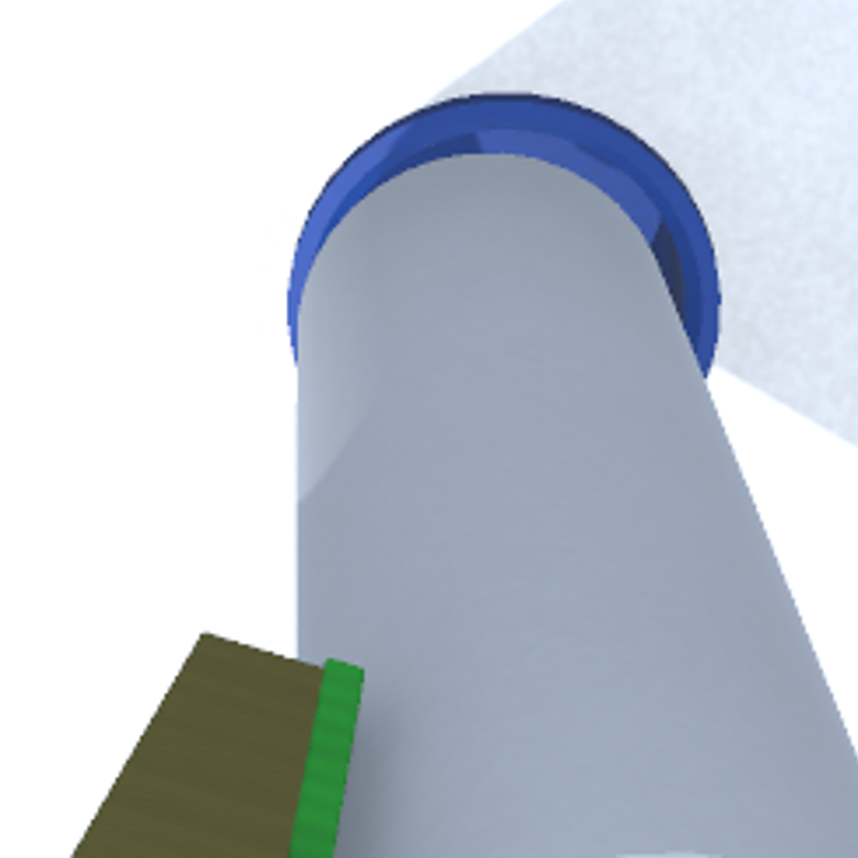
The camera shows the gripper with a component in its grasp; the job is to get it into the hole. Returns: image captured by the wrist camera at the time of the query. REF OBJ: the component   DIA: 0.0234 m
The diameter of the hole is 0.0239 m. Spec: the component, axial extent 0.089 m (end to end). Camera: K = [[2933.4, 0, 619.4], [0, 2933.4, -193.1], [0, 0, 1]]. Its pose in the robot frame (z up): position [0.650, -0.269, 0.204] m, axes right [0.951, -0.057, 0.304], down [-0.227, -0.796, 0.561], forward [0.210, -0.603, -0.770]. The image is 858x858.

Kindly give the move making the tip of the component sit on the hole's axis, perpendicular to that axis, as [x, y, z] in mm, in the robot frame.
[0.8, -1.7, 1.1]
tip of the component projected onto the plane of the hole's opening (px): (485, 283)
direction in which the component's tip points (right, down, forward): [-0.11, -0.14, 0.98]
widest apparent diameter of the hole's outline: 363 px
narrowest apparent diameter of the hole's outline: 344 px
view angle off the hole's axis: 20.2°
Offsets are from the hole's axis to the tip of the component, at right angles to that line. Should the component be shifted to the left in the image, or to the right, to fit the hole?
It should be shifted to the right.
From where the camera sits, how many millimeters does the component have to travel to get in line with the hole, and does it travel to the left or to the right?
1.3 mm, to the right
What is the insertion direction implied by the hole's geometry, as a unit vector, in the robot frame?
[0.21, -0.45, -0.87]
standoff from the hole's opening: 9.3 mm
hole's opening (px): (504, 309)
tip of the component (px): (484, 334)
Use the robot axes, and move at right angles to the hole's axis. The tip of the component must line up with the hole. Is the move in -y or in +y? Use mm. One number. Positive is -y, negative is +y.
1.7
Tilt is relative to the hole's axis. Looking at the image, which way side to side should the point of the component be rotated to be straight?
Right
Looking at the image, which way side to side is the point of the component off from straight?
Left
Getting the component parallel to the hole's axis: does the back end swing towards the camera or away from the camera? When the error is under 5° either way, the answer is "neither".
neither
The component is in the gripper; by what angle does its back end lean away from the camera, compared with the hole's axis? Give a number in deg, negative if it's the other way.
-2.4
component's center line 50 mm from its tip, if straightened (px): (474, 727)
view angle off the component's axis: 18.6°
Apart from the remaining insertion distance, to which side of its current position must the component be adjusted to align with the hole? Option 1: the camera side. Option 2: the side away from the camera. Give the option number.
2
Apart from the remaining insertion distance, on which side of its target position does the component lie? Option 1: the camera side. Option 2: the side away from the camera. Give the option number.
1
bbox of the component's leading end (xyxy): [297, 153, 669, 512]
